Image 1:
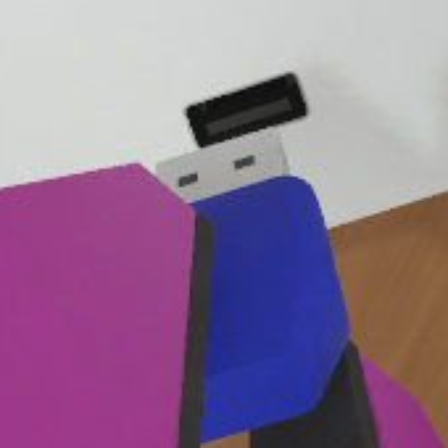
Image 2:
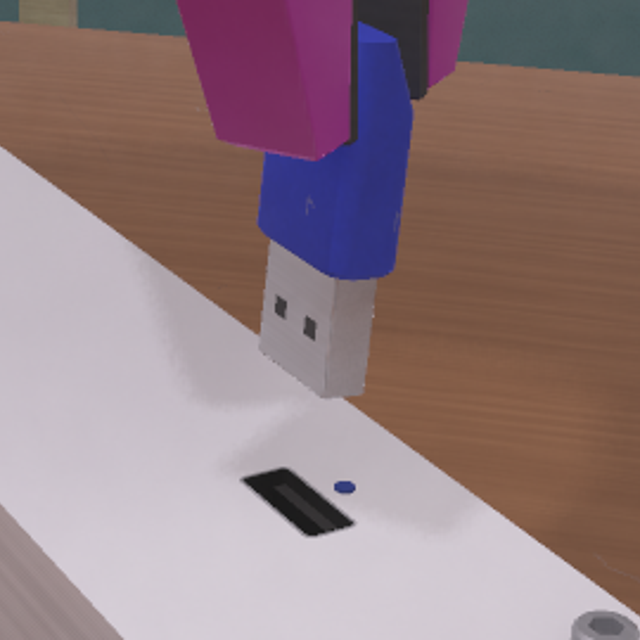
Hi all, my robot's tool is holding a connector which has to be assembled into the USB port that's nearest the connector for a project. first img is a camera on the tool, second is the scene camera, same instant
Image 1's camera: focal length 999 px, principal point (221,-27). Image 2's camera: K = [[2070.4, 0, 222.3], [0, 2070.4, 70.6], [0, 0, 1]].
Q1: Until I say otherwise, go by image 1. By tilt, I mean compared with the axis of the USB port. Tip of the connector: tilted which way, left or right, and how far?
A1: 2° to the left
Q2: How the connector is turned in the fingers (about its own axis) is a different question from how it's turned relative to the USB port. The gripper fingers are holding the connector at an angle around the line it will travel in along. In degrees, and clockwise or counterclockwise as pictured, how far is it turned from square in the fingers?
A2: 30 degrees, clockwise
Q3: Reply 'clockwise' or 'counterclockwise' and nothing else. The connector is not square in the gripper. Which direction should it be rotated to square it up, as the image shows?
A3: counterclockwise
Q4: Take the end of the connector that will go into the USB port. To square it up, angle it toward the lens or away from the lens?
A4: Away from the lens
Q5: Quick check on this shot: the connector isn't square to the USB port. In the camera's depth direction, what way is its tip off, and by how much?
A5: Toward the camera, 5°
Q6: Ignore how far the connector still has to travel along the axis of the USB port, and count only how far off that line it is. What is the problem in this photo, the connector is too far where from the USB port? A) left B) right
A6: A
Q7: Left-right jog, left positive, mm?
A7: -2.6 mm
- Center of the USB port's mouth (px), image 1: (246,111)
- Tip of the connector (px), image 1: (222,163)
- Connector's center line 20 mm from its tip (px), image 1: (229,284)
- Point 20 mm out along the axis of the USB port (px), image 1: (251,184)
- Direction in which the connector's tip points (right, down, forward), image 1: [-0.03, -0.27, 0.96]
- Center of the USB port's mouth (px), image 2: (297,501)
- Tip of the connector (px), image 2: (309,372)
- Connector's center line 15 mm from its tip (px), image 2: (327,219)
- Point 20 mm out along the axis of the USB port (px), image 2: (303,308)
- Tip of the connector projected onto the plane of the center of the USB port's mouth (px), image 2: (304,515)
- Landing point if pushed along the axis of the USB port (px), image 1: (222,112)
